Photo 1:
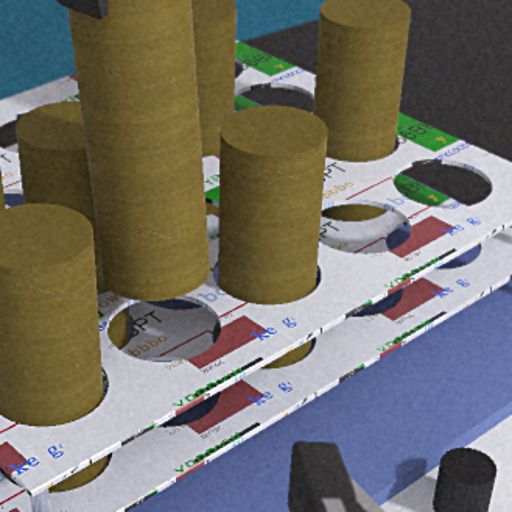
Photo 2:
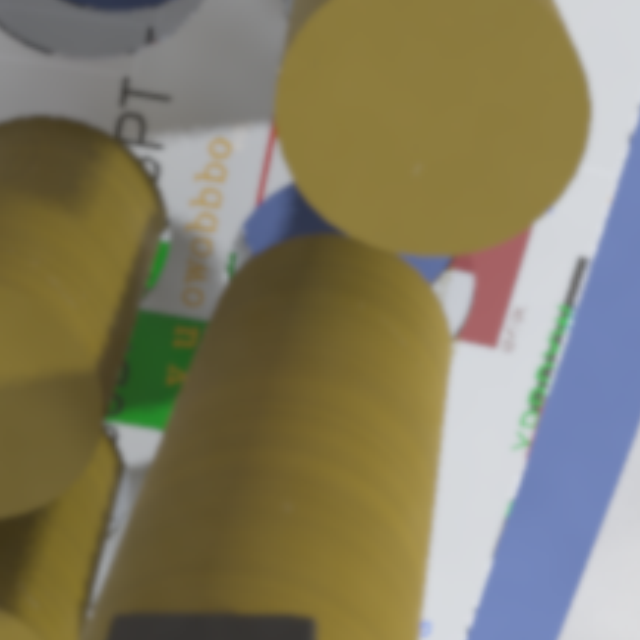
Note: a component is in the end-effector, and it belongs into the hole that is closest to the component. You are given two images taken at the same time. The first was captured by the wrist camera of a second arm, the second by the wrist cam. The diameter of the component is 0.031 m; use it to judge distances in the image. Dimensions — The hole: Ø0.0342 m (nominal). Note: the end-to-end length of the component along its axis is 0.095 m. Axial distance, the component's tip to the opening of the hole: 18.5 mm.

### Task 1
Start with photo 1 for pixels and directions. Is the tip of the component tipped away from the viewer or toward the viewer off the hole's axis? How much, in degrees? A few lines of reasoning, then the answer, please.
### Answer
If it were straight, the component would be seen about 56° from end-on
It's seen about 59° from end-on
Its tail end leans 59 - 56 = 3° away from the viewer, so its tip points toward the viewer
Final answer: toward, 3°
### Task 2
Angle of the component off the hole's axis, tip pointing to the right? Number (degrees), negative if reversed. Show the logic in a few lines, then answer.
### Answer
Tip at (156, 272)
50 mm back along its center line: (140, 109)
If it were straight, that would be at (152, 113)
The difference has a component of 12.8 px to the left
At about 3.8 px/mm, that's 12.8 / 3.8 = 3.4 mm
Its tail end leans asin(3.4 / 50) = 4° that way, so its tip points to the right
Final answer: 4
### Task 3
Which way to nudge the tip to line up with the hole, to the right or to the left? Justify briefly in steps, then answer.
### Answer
Tip at (156, 272), hole at (163, 326)
Gap along the axis ≈ 18.5 mm
Pushed straight in, it lands at (158, 324)
Its miss has a component of 5.8 px to the left
Scale that way ≈ 3.35 px/mm
Offset = 5.8 / 3.35 = 1.7 mm
Final answer: right
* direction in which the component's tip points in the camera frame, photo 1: [0.09, 0.81, 0.58]
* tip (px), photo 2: (331, 343)
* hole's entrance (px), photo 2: (350, 283)
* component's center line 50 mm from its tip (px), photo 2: (274, 565)
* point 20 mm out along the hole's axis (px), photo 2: (347, 348)
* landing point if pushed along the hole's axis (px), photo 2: (334, 284)
